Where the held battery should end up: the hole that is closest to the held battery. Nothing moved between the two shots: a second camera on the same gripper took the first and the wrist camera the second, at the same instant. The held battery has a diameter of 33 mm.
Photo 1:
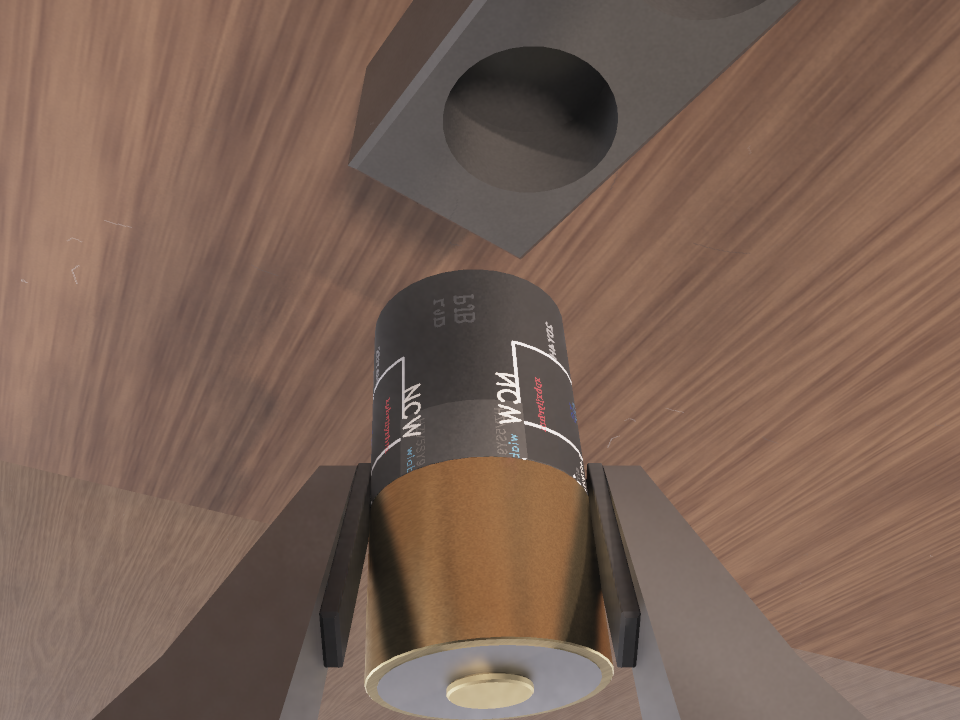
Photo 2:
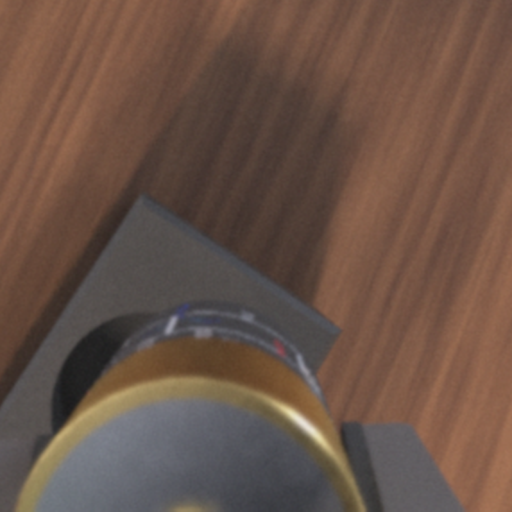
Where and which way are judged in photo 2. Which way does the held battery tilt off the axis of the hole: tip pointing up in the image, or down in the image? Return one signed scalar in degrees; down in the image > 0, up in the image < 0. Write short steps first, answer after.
Tip at (211, 417)
30 mm back along its center line: (203, 476)
If it were straight, that would be at (223, 475)
The difference has a component of 0.7 px down in the image
At about 9.17 px/mm, that's 0.7 / 9.17 = 0.1 mm
Its tail end leans asin(0.1 / 30) = 0° that way
Answer: 0

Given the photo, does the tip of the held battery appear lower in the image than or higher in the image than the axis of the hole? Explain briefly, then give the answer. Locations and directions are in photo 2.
Tip at (211, 417), hole at (144, 409)
Gap along the axis ≈ 48.3 mm
Pushed straight in, it lands at (199, 359)
Its miss has a component of 49.5 px up in the image
Scale that way ≈ 5.57 px/mm
Offset = 49.5 / 5.57 = 8.9 mm
Answer: Higher

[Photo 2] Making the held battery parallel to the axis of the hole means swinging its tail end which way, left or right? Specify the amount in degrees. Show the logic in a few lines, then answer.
Tip at (211, 417)
30 mm back along its center line: (203, 476)
If it were straight, that would be at (223, 475)
The difference has a component of 20.5 px left
At about 8.54 px/mm, that's 20.5 / 8.54 = 2.4 mm
Its tail end leans asin(2.4 / 30) = 5° that way, so its tip points right
Answer: Right, 5°

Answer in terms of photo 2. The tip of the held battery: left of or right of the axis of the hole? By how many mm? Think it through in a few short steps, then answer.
Tip at (211, 417), hole at (144, 409)
Gap along the axis ≈ 48.3 mm
Pushed straight in, it lands at (199, 359)
Its miss has a component of 54.4 px right
Scale that way ≈ 5.27 px/mm
Offset = 54.4 / 5.27 = 10.3 mm
Answer: Right, 10.3 mm

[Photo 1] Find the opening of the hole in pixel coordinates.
(529, 125)

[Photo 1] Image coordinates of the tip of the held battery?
(469, 333)

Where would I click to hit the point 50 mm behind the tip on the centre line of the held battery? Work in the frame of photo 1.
(485, 606)

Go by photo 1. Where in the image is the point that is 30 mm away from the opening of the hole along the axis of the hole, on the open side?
(531, 227)

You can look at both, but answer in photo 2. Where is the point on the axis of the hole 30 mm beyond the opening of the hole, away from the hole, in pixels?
(141, 450)

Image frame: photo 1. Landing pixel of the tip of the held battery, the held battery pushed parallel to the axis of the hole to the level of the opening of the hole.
(477, 157)

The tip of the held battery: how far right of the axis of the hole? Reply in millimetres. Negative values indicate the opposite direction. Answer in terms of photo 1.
-10.7
